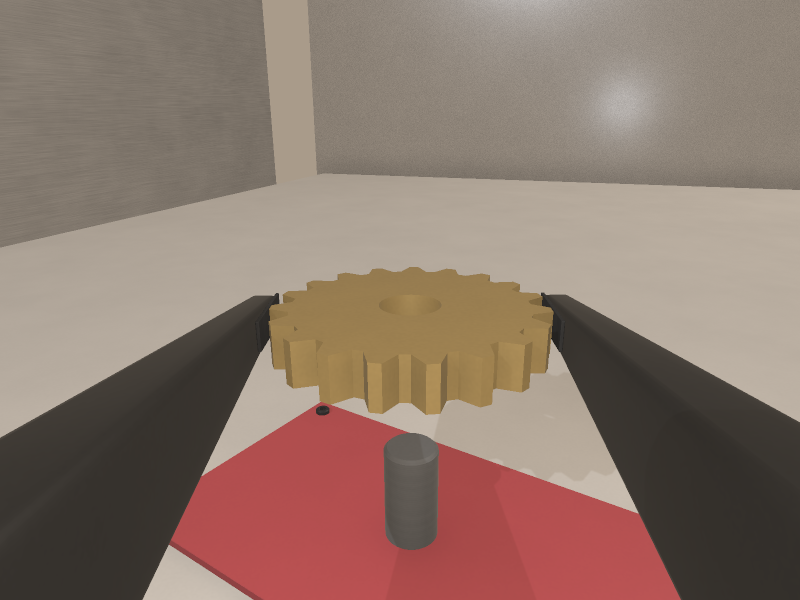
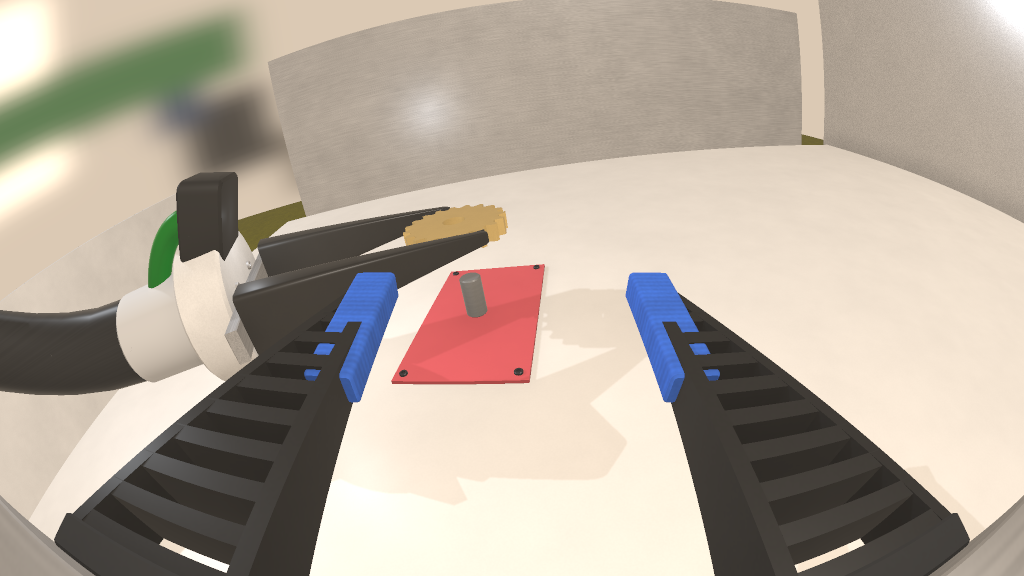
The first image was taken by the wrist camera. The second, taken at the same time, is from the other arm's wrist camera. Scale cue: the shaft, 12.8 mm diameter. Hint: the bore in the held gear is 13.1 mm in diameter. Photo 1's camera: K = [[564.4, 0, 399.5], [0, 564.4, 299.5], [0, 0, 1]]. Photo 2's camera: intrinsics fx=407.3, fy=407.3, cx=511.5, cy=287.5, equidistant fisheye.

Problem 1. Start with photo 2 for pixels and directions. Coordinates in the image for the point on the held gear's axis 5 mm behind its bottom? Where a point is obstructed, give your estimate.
[455, 227]
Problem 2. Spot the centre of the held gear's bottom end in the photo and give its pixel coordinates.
[456, 236]
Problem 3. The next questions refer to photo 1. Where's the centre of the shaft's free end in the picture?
[411, 446]
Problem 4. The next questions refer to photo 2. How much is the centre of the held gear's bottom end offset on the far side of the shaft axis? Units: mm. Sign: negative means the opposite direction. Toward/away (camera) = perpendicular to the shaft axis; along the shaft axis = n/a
-0.4
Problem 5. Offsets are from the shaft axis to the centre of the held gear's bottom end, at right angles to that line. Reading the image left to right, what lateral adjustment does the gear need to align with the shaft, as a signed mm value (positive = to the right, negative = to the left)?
+2.2 mm
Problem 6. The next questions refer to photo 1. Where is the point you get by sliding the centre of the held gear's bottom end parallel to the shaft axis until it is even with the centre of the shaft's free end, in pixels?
[410, 451]
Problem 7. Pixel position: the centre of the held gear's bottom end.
[410, 345]
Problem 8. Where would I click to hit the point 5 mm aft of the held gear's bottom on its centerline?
[410, 323]
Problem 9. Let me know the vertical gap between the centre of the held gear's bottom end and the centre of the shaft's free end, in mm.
26.5 mm
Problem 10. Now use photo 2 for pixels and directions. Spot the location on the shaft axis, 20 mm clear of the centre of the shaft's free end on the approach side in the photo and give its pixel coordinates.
[462, 245]
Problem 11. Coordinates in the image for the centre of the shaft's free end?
[469, 276]
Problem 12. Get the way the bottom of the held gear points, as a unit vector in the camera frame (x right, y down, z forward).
[0.15, 0.87, 0.46]
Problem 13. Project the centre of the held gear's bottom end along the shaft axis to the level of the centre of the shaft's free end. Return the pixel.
[466, 277]
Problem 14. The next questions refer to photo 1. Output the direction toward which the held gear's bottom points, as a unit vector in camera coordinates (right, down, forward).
[0.01, 0.95, 0.32]
